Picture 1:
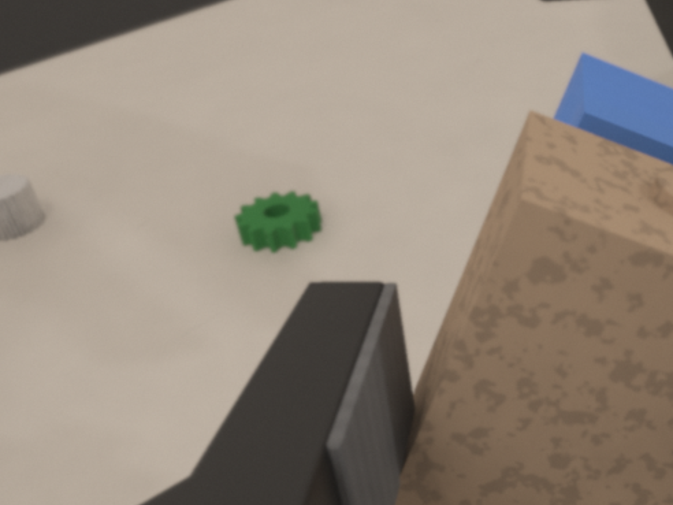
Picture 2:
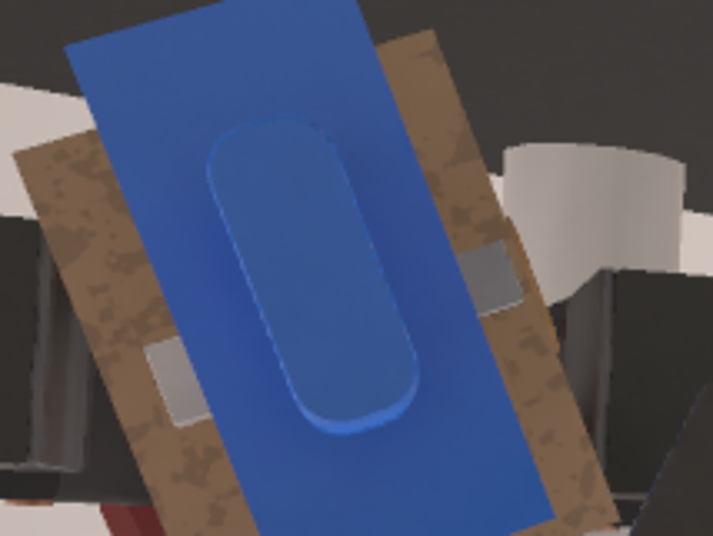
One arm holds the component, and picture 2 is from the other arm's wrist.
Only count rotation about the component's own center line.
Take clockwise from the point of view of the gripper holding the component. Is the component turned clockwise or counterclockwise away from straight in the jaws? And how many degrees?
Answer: clockwise, 24 deg

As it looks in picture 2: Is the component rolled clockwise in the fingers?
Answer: no
